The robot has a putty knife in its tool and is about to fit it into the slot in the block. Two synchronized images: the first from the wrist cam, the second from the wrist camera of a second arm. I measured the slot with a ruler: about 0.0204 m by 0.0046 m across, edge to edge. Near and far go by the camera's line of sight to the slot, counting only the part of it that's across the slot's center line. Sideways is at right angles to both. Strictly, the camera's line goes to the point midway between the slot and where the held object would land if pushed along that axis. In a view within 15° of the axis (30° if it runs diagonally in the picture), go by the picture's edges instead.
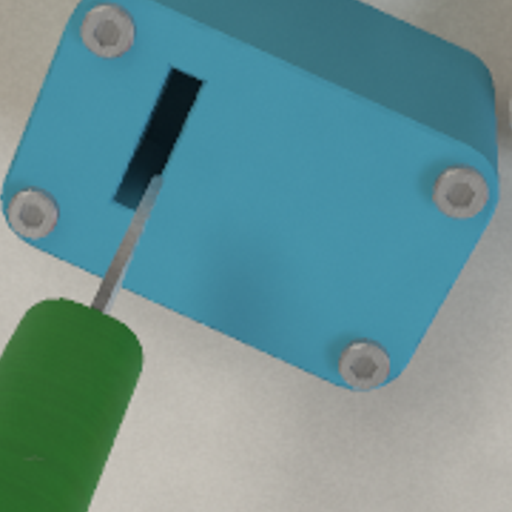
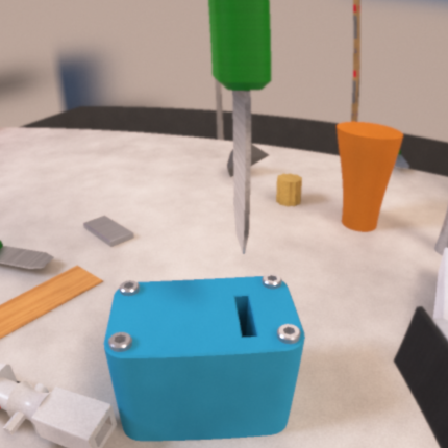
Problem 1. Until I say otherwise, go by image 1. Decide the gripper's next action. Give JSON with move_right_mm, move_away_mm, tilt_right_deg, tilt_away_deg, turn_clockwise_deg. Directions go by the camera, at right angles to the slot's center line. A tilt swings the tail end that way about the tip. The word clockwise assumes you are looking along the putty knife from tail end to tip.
{"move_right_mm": -2.5, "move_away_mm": 1.1, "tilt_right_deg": 0, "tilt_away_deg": 1, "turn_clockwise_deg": 2}
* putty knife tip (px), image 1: [143, 218]
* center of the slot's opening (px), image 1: [156, 143]
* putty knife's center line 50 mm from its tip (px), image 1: [50, 417]
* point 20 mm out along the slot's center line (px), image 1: [130, 199]
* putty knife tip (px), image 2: [240, 243]
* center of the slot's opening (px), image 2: [245, 314]
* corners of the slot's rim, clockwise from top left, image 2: [234, 295], [248, 294], [257, 335], [242, 336]
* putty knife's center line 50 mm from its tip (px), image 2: [239, 57]
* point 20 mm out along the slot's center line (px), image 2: [247, 259]
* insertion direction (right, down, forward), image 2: [0.09, 0.86, 0.51]
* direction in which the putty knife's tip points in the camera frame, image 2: [0.08, 0.85, 0.52]
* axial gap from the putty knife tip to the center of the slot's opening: 26.0 mm
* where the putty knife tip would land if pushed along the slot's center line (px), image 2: [238, 316]
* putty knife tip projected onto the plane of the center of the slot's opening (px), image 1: [176, 144]
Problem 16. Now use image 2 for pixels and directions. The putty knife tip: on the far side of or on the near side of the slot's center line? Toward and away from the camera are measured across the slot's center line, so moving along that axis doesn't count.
near side
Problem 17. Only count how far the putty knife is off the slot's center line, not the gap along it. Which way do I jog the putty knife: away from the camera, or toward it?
away
